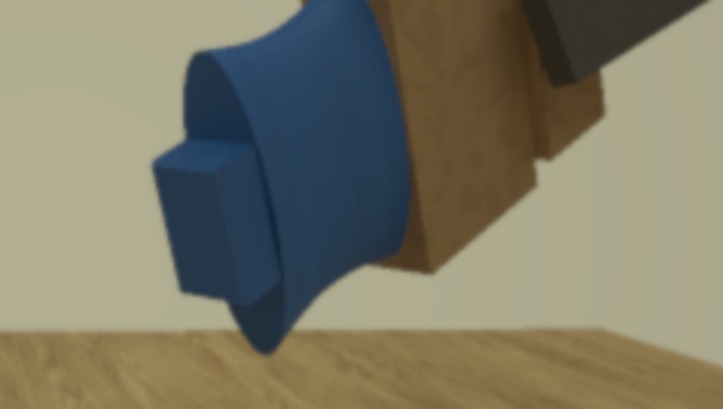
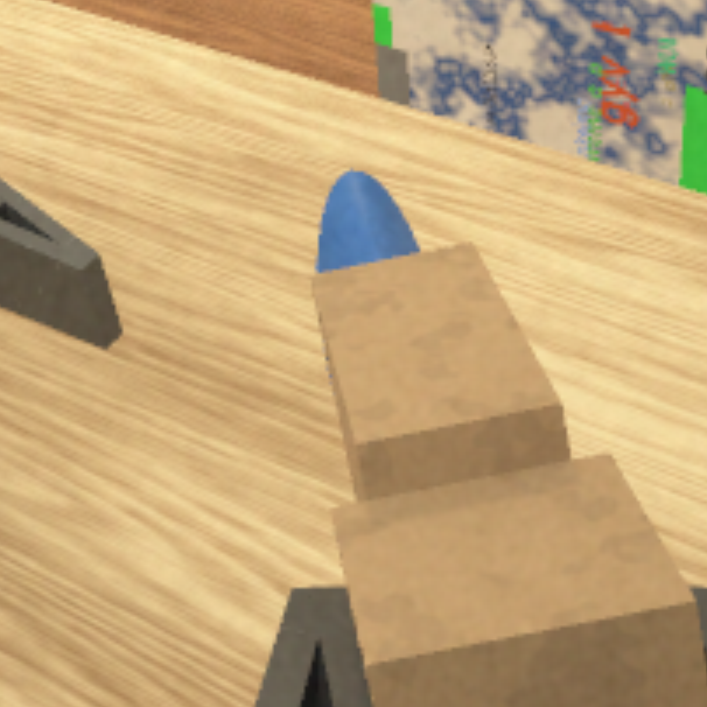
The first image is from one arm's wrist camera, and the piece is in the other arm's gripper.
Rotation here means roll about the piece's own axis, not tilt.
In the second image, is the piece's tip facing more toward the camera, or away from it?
away
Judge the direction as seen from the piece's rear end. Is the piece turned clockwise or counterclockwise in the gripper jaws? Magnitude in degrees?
counterclockwise, 12°
